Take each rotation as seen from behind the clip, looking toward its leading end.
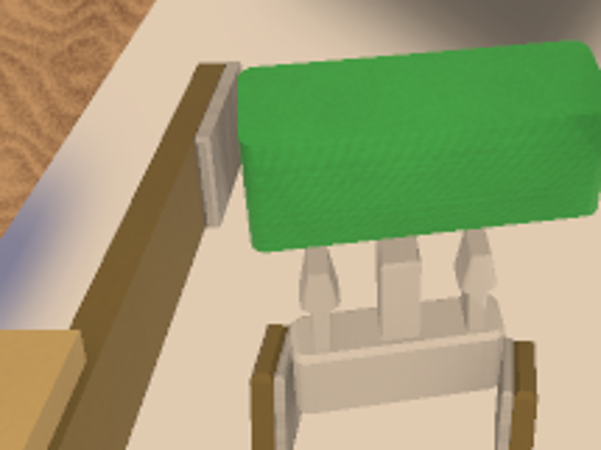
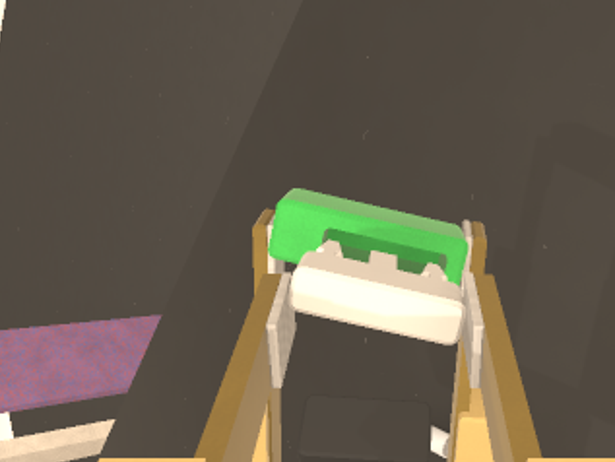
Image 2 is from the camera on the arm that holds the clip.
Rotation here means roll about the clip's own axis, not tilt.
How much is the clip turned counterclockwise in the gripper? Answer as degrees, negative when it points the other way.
-13
